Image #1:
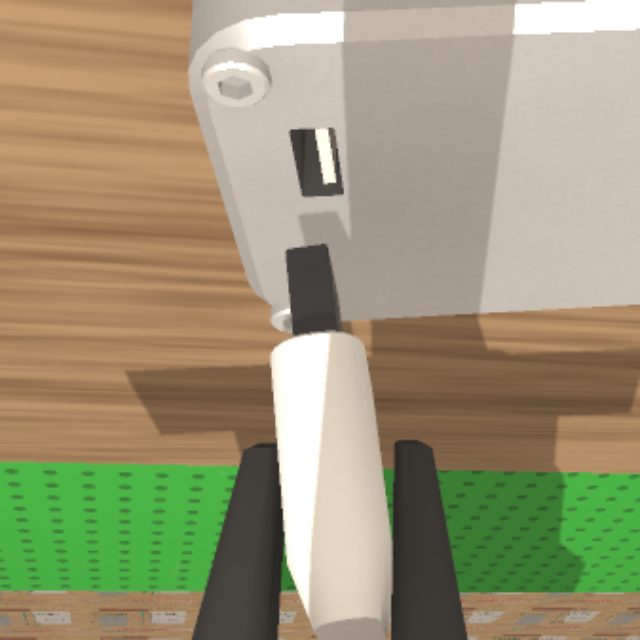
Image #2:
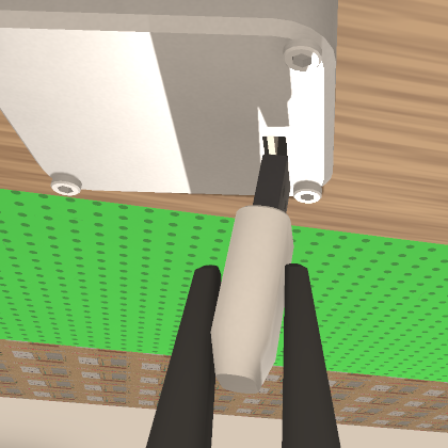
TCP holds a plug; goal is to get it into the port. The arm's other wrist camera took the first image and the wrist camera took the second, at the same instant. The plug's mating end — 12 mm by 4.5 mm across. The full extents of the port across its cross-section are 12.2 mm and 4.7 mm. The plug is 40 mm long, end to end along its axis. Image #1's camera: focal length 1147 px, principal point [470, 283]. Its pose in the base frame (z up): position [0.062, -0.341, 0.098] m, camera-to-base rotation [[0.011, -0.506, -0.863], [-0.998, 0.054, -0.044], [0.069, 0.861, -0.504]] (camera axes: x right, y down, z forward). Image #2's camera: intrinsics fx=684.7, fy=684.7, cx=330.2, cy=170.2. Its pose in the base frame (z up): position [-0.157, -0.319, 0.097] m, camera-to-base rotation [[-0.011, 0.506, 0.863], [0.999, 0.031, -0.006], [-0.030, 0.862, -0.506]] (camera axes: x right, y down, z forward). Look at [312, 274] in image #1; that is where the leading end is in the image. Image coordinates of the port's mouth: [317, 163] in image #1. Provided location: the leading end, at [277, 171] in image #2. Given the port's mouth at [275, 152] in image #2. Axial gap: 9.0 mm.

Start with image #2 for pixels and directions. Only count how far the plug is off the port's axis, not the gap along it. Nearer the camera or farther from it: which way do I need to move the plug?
Farther from it.
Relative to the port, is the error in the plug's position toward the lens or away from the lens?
Toward the lens
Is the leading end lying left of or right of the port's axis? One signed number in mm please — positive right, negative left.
0.6
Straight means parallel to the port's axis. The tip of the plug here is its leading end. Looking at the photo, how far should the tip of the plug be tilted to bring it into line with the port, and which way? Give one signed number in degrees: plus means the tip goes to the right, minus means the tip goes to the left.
-5°
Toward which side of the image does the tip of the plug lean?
Right
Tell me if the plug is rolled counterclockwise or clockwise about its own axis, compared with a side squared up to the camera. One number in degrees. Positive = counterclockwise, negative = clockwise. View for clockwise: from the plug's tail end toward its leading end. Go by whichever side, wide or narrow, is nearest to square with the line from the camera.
9
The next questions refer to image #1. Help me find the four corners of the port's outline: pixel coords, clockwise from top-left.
[288, 129], [334, 127], [344, 195], [302, 197]
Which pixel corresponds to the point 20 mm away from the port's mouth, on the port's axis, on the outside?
[317, 327]
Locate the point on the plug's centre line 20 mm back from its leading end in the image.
[330, 442]
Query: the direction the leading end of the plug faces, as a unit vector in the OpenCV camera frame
[-0.16, -0.85, 0.50]
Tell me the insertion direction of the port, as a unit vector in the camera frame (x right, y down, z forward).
[-0.07, -0.86, 0.50]
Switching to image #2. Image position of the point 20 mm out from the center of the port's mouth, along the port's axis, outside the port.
[268, 242]
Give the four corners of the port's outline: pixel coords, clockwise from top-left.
[262, 135], [286, 136], [288, 168], [266, 167]
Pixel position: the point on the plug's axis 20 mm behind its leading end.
[258, 270]
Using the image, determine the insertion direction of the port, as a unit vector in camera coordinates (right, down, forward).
[0.03, -0.86, 0.51]
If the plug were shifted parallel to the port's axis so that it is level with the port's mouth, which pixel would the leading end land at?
[280, 131]
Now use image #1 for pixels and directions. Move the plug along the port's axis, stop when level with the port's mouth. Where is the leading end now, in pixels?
[312, 206]
